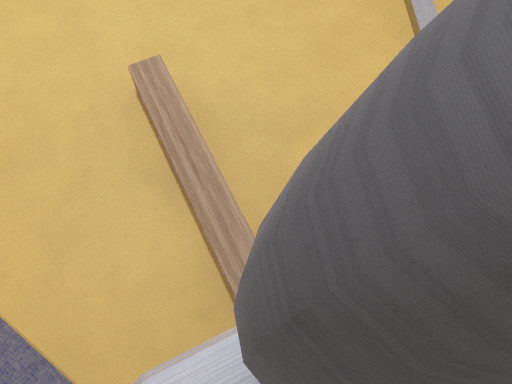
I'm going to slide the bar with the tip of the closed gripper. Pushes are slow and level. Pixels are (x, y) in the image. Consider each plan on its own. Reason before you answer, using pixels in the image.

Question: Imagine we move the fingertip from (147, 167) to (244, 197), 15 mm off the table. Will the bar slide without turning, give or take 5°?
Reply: Center of mass: (203, 184)
The line of the push goes through the center of mass.
That leaves almost no lever to turn it.
Answer: Yes

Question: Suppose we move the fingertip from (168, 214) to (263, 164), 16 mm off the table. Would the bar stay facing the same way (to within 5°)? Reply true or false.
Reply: Center of mass: (203, 184)
Looking along the push, its line passes 9 mm right of the center of mass.
Pushing on the right turns it counterclockwise.
Answer: false

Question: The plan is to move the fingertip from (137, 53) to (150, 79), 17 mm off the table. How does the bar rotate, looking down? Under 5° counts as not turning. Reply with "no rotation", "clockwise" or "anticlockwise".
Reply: Center of mass: (203, 184)
Looking along the push, its line passes 1 mm right of the center of mass.
That leaves almost no lever to turn it.
Answer: no rotation
